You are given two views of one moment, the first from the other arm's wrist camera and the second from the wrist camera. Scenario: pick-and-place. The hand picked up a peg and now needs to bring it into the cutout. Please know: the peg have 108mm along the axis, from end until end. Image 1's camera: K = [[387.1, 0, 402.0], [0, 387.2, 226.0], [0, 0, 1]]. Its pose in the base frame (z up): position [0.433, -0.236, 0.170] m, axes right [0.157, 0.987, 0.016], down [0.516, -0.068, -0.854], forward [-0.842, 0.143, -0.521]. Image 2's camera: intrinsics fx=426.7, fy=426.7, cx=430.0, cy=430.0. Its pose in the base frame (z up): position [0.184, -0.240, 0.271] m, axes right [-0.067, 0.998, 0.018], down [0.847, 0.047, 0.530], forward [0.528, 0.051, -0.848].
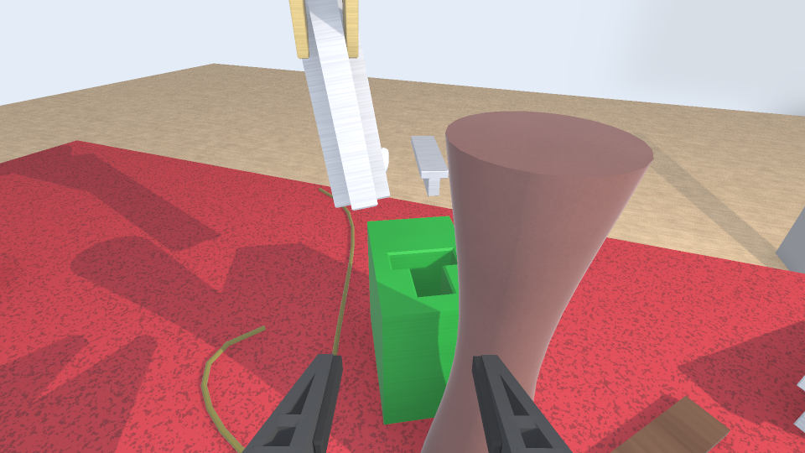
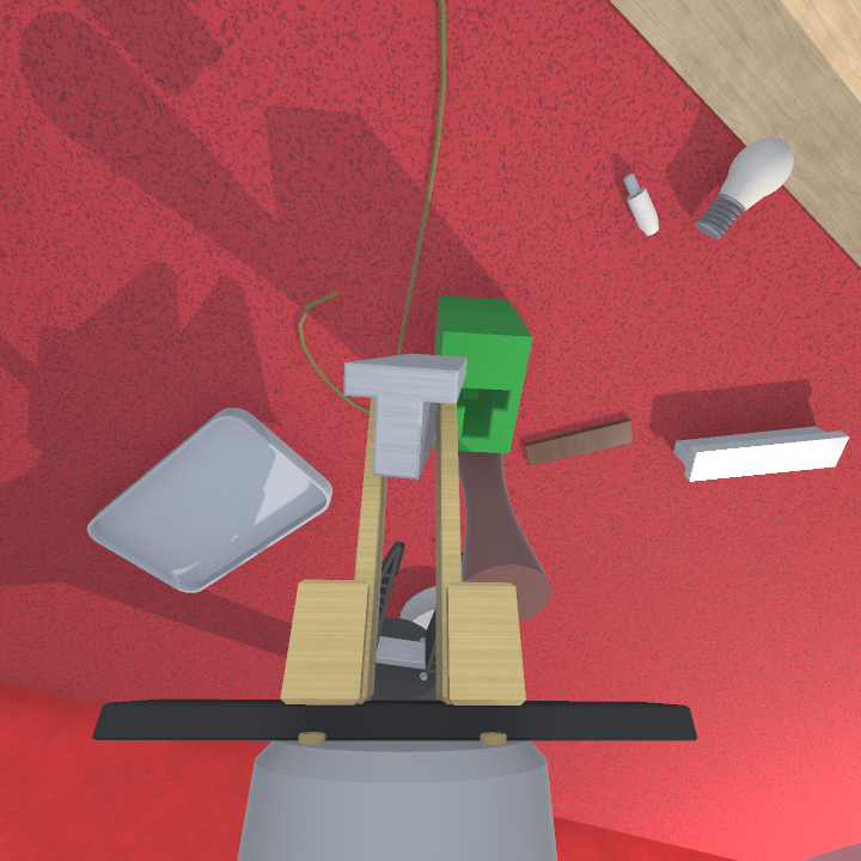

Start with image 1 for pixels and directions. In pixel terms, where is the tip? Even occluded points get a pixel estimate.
(363, 204)
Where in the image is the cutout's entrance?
(427, 270)
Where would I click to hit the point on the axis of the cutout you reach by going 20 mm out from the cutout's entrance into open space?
(430, 232)
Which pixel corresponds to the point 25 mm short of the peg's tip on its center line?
(352, 150)
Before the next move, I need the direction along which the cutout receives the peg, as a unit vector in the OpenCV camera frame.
[-0.02, 0.85, 0.52]
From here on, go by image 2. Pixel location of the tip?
(437, 383)
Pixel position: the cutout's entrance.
(477, 414)
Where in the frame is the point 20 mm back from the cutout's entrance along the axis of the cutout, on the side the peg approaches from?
(482, 433)
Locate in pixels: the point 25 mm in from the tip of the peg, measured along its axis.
(432, 388)
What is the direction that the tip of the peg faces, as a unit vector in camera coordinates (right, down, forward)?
[0.10, -0.20, 0.98]
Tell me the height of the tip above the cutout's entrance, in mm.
20.6
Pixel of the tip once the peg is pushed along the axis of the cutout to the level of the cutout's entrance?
(436, 366)
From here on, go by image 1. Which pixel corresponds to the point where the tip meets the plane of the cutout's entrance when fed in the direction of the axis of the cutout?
(365, 241)
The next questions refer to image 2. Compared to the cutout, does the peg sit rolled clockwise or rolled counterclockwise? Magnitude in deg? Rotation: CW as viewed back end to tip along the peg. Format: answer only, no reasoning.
1° counterclockwise
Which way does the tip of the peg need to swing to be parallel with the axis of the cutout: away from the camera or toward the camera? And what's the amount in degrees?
22° toward
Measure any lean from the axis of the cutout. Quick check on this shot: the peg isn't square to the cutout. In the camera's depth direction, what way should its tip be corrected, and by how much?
Toward the camera, 22°
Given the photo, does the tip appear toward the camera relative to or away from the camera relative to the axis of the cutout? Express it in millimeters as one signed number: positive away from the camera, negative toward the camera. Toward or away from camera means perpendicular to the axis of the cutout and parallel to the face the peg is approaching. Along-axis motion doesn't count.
-32.8
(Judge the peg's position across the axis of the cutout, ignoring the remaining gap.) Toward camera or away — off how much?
32.8 mm toward the camera.
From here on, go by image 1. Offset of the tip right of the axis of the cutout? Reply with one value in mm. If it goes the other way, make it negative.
-29.4
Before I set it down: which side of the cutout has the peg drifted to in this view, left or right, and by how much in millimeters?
Left, 29.4 millimeters
